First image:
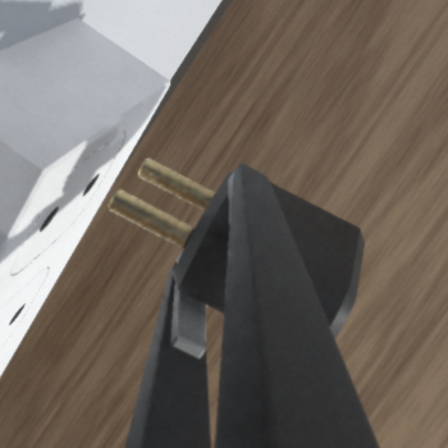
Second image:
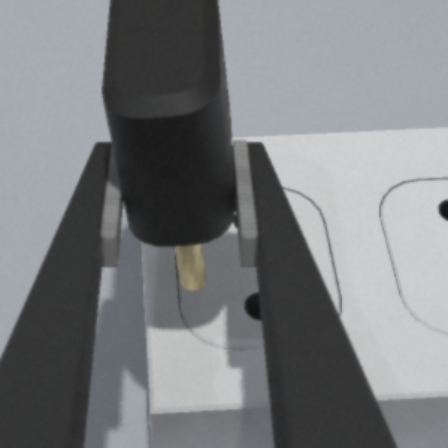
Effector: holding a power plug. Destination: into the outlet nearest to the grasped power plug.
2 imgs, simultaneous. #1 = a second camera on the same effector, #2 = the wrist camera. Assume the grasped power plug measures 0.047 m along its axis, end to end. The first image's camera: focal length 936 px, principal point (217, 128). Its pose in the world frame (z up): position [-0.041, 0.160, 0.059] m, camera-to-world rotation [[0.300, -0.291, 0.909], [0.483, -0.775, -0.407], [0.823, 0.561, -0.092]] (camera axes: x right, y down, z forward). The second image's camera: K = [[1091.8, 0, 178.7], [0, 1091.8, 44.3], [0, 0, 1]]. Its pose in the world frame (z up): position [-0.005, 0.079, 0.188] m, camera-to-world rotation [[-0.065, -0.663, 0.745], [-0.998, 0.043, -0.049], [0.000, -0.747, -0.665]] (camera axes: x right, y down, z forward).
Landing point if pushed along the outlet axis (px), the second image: (192, 267)
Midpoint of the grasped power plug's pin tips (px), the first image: (127, 181)
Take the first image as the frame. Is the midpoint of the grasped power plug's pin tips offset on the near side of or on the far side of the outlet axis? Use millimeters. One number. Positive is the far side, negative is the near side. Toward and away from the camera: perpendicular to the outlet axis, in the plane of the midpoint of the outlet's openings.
-6
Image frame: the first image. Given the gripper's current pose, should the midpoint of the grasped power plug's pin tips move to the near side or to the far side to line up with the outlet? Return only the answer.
Far side
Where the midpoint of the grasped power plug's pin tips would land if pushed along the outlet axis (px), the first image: (94, 158)
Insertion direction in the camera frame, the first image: [-0.82, -0.56, 0.09]
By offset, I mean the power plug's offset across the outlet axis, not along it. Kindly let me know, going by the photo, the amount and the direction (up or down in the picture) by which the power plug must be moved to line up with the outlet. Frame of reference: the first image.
Down, 10 mm
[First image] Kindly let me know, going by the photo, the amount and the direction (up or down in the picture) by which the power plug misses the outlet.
Up, 10 mm
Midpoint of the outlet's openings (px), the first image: (71, 201)
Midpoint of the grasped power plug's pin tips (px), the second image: (192, 239)
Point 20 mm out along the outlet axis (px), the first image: (152, 258)
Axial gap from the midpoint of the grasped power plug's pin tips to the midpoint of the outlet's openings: 8 mm
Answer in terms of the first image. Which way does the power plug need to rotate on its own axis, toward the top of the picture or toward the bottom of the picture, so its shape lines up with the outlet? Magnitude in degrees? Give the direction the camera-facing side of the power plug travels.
4° down
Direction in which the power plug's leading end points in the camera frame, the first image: [-0.89, -0.45, 0.07]
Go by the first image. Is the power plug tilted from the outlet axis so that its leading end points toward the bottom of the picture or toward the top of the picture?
Down
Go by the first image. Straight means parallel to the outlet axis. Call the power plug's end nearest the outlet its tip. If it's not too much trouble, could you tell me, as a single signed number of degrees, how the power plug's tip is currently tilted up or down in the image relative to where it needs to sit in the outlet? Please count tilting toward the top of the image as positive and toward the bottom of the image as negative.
-7°
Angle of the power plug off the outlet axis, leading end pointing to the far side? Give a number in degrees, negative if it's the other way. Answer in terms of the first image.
-1
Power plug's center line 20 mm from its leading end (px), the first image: (219, 229)
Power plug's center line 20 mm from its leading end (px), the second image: (180, 157)
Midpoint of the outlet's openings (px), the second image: (254, 262)
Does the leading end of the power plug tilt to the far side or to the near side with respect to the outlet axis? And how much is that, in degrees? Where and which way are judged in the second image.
3° to the near side
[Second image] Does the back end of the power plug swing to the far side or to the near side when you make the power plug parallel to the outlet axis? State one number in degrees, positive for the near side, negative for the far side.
+3
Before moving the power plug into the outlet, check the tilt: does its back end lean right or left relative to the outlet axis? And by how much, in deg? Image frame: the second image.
7° left
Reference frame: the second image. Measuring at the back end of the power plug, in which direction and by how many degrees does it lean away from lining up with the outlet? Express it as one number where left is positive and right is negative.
+7°
